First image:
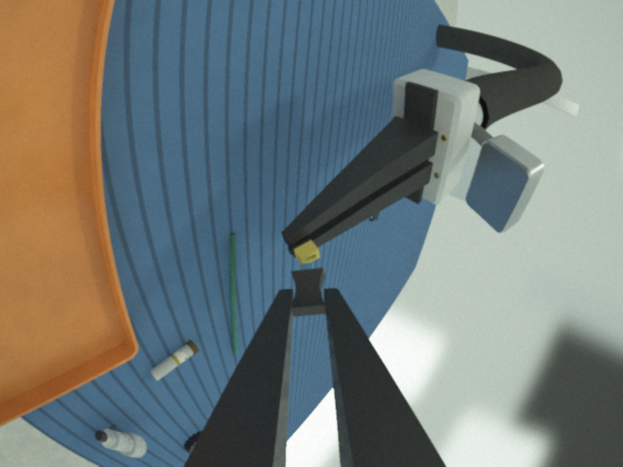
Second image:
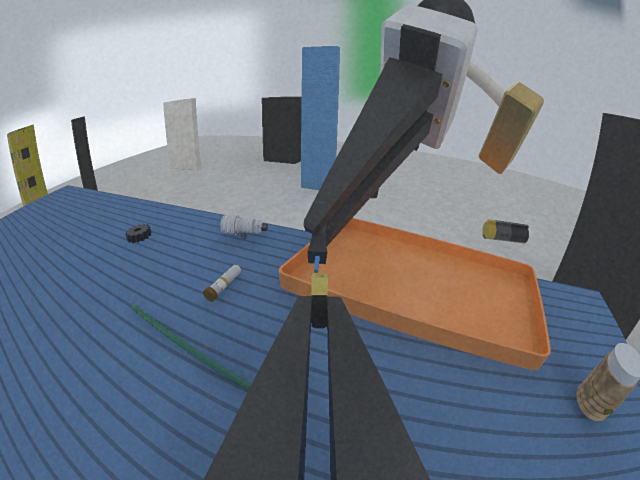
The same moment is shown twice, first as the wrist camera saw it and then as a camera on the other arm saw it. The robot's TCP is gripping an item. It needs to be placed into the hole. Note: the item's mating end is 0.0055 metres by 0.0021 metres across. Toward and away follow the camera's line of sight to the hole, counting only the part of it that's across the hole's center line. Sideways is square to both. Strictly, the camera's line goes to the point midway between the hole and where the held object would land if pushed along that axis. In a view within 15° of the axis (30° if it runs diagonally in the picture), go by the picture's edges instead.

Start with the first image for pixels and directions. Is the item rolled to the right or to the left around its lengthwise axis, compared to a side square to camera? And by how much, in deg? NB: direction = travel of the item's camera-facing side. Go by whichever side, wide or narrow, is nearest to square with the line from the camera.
Unclear from this view: probably between 30 degrees left and 9 degrees right. I'd look again from closer, or from another side.
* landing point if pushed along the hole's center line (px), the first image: (306, 262)
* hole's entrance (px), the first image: (310, 258)

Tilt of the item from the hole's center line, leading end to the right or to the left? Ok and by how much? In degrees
27 degrees right

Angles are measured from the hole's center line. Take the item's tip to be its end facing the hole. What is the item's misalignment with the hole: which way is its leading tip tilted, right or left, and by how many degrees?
Right, 27 degrees
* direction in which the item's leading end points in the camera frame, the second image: [-0.06, 0.91, -0.41]
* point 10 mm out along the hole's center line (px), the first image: (321, 271)
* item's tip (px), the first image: (308, 264)

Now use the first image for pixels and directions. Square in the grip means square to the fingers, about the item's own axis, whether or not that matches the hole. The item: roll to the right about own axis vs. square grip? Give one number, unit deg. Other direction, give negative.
-9

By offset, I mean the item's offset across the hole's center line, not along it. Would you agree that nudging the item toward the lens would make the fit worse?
No
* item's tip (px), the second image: (316, 271)
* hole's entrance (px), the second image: (319, 275)
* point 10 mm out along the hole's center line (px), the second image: (319, 253)
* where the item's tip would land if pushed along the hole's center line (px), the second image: (316, 274)
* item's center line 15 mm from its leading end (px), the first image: (308, 288)

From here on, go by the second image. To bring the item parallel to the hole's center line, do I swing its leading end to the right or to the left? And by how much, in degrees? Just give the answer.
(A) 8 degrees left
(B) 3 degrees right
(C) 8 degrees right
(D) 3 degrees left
B

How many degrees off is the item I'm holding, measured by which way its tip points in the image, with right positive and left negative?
-3°

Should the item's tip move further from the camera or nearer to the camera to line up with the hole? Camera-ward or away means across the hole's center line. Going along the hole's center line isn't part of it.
nearer

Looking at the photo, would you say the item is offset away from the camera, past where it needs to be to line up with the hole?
Yes
